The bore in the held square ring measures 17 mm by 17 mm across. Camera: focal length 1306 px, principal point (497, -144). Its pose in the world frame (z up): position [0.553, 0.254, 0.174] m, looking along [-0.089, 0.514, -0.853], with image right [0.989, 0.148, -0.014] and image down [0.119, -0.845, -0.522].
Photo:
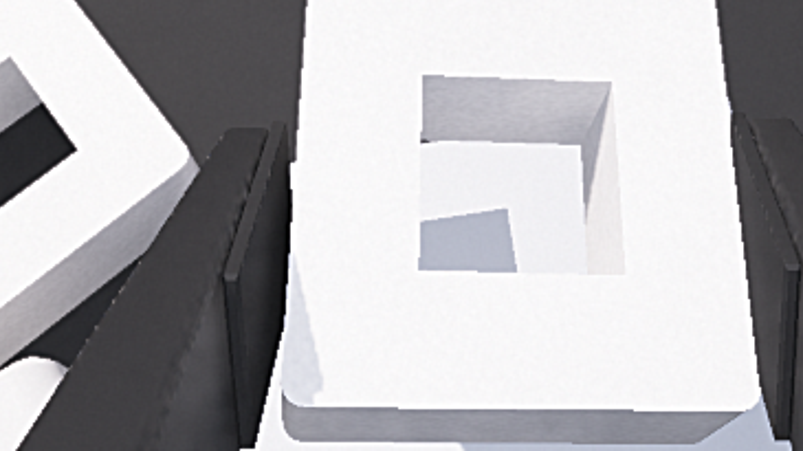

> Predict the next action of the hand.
Tilt the held square ring's top 8° to the left, pivoting on its leading end. Roll it 8° anticlockwise, as seen from its top. Shift the held square ring 4.3 mm to the left. Then slide it straight on.
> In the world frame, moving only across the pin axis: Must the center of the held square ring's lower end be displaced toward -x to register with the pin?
Yes
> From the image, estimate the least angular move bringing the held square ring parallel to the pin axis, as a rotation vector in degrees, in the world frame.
[3, -8, 0]
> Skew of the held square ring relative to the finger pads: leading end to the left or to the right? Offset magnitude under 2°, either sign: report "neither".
Left
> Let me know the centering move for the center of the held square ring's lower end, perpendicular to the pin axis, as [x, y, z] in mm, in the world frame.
[-4.1, -2.0, 0.0]
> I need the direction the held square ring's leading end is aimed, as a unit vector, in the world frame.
[-0.14, -0.06, -0.99]
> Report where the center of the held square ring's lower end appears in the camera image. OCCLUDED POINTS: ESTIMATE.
(496, 228)
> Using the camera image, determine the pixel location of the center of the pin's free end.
(455, 277)
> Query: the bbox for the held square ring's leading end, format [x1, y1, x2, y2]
[280, 38, 710, 445]
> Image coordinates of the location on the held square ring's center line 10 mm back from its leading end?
(511, 193)
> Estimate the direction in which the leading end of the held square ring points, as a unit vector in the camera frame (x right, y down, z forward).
[-0.13, 0.55, 0.83]
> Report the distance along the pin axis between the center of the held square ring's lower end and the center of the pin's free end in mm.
Hard to tell from nearly end-on: roughly 1 to 16 mm. A look from the side would help.
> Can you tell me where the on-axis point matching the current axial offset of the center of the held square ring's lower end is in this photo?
(450, 243)
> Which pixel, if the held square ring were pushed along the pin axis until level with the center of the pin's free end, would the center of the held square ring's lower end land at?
(498, 263)
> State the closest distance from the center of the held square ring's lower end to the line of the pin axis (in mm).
4.6
